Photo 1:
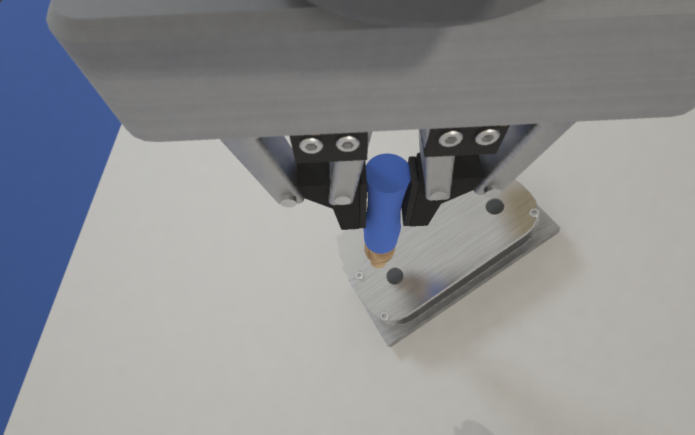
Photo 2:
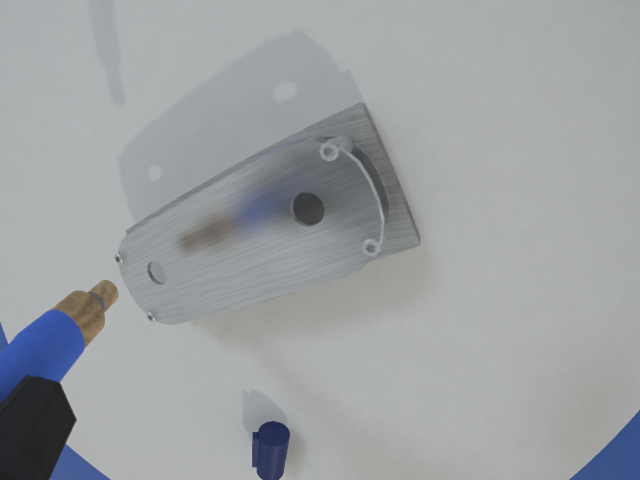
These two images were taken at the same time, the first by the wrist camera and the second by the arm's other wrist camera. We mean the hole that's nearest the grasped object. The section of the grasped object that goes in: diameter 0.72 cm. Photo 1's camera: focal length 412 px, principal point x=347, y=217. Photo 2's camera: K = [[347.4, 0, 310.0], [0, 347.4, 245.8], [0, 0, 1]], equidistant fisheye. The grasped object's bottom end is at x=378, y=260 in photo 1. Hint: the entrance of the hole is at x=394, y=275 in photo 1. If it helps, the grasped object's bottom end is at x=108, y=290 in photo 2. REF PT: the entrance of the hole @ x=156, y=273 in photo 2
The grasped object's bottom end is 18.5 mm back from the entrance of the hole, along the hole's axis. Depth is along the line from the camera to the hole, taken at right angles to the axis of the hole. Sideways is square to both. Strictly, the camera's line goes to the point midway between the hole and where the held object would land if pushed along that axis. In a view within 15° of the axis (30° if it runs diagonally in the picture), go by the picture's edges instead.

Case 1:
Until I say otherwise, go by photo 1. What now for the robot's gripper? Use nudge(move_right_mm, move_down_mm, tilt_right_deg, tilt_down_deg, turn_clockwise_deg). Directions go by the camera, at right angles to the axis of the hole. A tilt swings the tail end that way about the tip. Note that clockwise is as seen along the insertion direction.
nudge(2.7, 2.2, -18, 5, 0)
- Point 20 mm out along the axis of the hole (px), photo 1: x=383, y=264
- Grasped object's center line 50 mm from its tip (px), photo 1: x=384, y=203
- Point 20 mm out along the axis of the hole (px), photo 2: x=112, y=302
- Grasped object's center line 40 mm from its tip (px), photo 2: x=21, y=376
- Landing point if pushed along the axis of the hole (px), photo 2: x=149, y=265
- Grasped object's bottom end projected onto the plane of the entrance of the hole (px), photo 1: x=388, y=271
